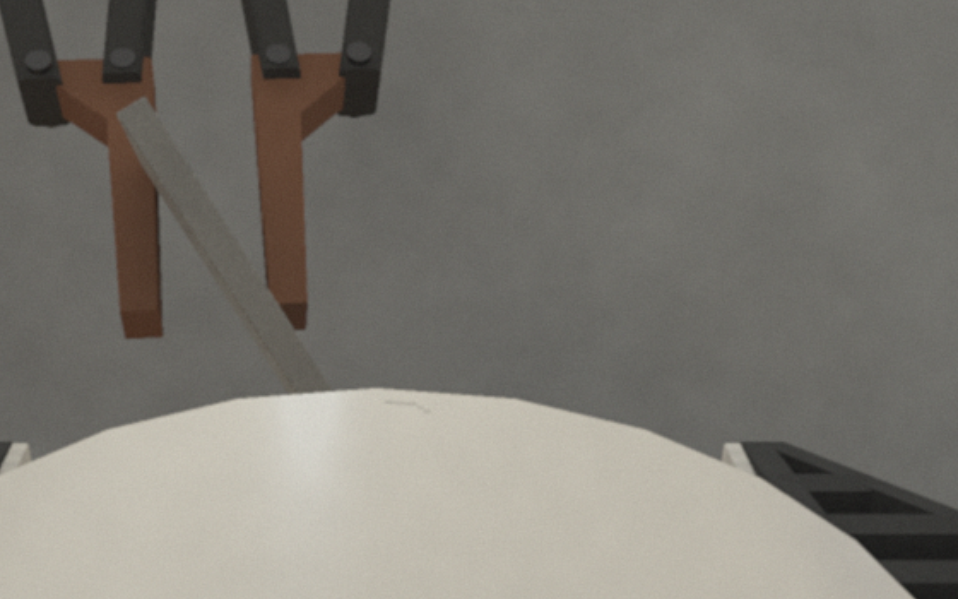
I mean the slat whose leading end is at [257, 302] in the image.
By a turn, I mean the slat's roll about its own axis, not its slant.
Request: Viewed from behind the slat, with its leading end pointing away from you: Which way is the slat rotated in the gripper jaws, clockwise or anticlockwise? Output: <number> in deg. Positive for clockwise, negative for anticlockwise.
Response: 29
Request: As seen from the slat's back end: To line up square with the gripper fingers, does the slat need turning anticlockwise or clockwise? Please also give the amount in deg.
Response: anticlockwise, 29°
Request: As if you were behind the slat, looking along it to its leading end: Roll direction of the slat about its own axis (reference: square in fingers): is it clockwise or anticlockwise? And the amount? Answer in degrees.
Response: clockwise, 29°
